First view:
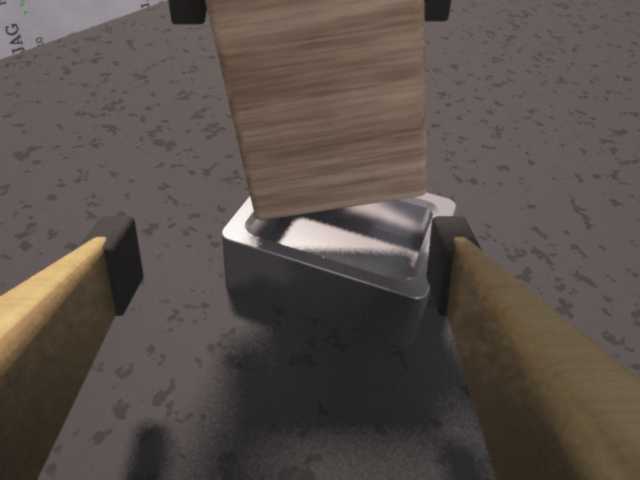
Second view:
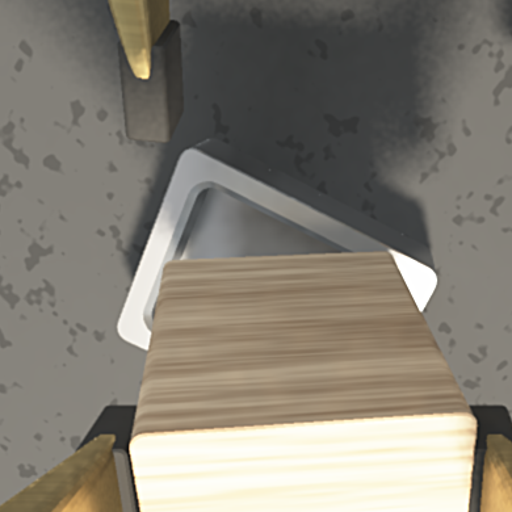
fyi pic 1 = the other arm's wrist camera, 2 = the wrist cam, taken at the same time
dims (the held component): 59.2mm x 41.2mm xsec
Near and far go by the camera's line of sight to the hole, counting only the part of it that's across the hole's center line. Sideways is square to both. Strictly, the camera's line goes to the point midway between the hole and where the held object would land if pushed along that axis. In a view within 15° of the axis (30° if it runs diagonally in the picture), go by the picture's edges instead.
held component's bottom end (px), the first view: (334, 178)
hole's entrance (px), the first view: (344, 217)
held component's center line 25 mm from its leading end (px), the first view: (327, 115)
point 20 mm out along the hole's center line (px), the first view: (349, 174)
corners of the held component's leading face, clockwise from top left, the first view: (256, 163), (402, 141), (426, 195), (256, 221)
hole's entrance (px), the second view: (273, 305)
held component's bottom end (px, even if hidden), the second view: (283, 329)
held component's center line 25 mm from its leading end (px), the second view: (289, 372)
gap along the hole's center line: 0.0176 m
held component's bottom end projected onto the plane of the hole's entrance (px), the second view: (291, 309)
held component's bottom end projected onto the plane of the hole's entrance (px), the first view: (331, 215)

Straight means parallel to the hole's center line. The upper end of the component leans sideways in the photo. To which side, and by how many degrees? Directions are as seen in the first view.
Left, 11.0°

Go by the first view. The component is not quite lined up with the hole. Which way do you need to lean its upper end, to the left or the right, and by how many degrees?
To the right, 11.0°

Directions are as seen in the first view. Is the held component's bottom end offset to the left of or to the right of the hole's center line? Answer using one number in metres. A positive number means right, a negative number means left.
-0.0052

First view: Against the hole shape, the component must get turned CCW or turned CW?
CW

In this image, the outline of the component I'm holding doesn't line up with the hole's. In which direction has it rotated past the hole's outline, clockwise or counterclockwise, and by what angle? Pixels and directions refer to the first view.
Counterclockwise, 26.3°.

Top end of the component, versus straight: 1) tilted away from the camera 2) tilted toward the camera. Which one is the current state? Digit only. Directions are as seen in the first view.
1

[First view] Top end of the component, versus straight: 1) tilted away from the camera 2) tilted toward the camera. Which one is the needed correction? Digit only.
2

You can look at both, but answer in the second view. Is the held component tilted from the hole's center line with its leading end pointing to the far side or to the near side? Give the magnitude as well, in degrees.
1.9° to the near side

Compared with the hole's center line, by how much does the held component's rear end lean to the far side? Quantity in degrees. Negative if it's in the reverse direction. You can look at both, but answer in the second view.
+1.9

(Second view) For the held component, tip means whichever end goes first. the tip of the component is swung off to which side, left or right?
left

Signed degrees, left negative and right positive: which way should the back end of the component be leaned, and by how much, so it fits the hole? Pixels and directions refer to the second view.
-11.7°
